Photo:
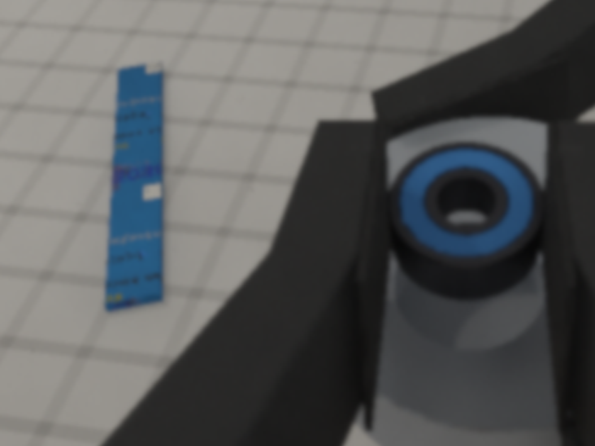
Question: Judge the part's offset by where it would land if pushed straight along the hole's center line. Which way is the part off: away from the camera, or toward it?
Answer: away
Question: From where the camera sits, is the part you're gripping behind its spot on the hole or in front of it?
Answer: Behind
